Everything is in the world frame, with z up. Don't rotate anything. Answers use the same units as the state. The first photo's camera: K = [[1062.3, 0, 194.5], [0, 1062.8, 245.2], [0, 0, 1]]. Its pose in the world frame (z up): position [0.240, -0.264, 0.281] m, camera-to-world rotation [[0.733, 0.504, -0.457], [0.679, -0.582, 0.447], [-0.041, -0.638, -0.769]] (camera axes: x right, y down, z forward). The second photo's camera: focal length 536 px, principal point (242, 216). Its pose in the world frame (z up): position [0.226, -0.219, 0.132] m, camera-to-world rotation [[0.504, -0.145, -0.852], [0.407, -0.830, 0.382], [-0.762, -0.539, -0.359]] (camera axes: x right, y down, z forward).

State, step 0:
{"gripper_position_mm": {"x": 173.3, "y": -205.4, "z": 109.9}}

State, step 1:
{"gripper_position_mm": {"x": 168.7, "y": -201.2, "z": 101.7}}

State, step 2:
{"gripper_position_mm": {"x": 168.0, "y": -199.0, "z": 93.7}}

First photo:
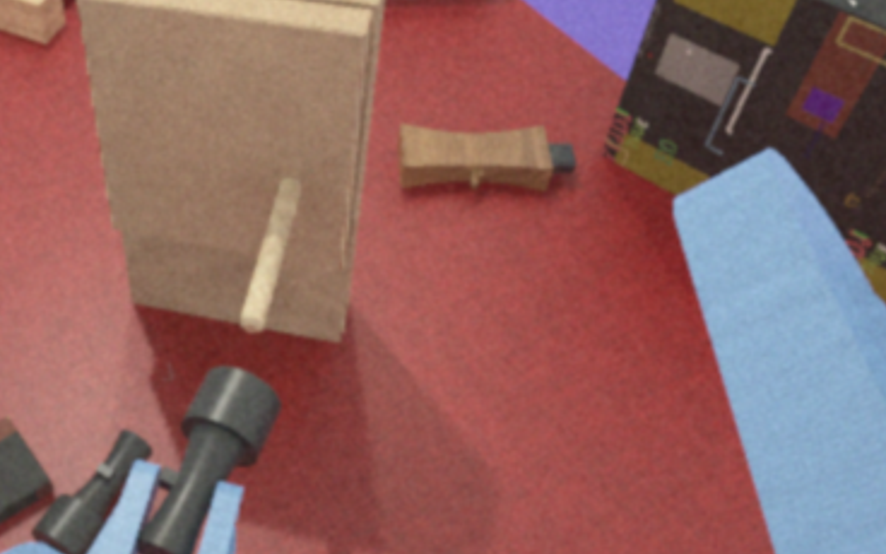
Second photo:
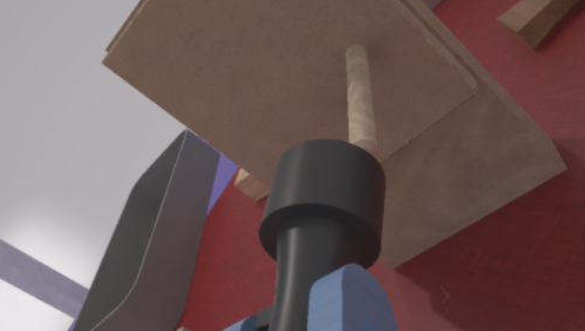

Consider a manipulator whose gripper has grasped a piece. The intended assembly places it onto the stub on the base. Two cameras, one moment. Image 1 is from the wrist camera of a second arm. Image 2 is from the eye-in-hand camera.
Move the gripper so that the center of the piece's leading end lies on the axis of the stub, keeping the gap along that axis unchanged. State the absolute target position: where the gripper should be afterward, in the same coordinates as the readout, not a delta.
{"x": 163.9, "y": -201.2, "z": 79.1}

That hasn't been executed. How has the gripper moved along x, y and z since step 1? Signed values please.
{"x": -0.7, "y": 2.2, "z": -8.0}
